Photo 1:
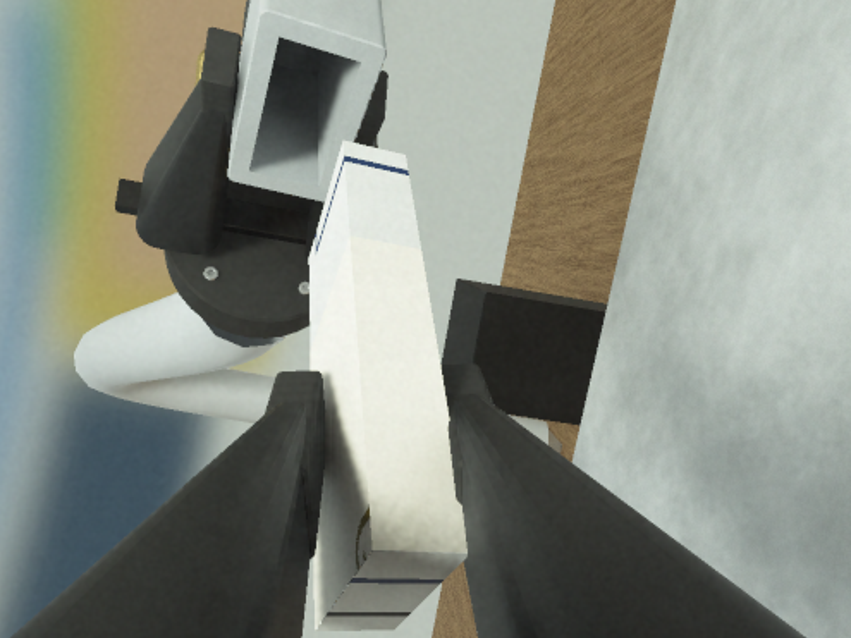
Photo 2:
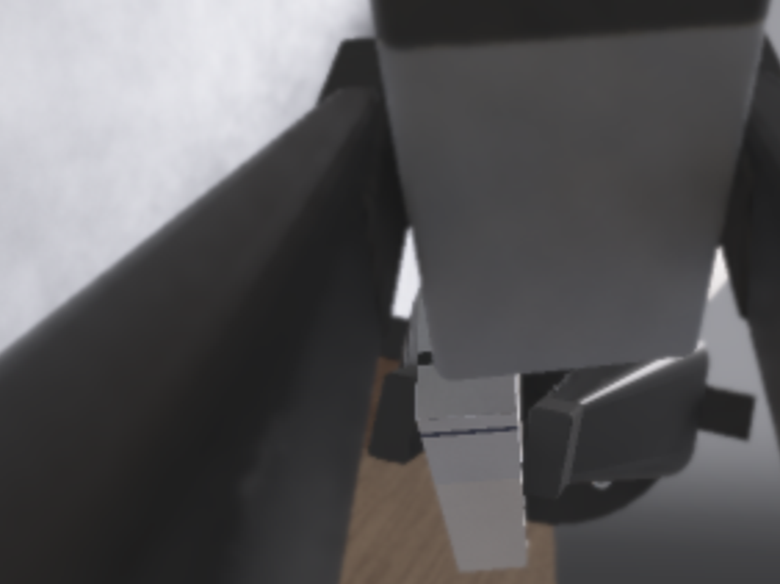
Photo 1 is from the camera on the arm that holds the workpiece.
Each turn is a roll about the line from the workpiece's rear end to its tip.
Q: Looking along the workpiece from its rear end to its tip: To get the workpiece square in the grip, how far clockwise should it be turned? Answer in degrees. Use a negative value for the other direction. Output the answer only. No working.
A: -18.2

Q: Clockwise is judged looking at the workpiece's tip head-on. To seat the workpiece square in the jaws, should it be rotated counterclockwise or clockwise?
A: Clockwise

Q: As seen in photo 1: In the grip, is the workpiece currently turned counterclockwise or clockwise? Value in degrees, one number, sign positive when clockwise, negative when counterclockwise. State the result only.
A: 18.2
